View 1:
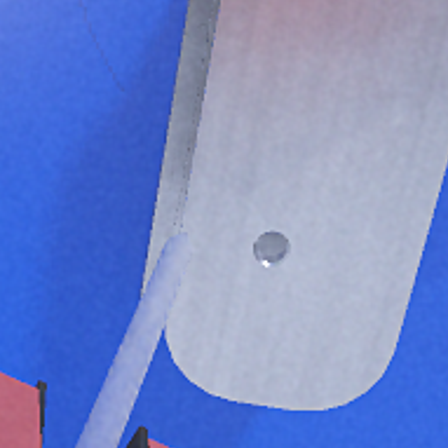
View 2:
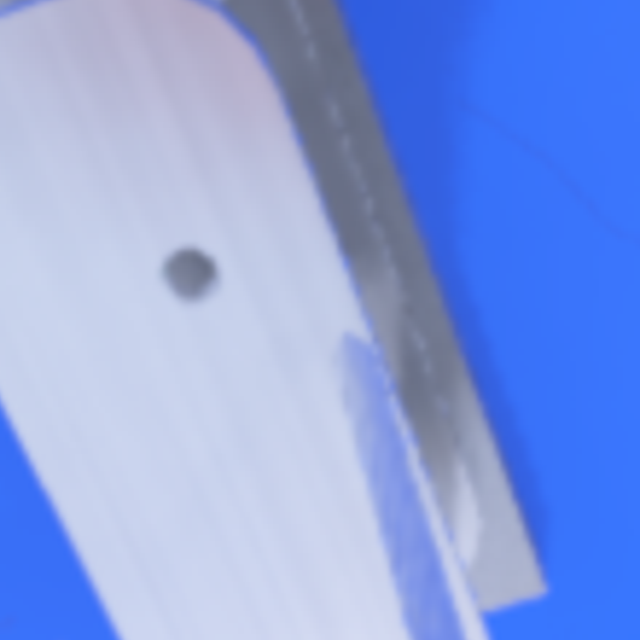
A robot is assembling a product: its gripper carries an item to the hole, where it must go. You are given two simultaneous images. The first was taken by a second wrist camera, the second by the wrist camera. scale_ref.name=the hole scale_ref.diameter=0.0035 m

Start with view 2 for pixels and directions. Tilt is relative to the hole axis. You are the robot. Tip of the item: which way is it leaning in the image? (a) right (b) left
b

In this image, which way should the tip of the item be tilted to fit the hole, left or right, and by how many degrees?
Right, 7 degrees

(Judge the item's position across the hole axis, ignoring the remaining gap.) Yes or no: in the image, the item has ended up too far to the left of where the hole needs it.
No
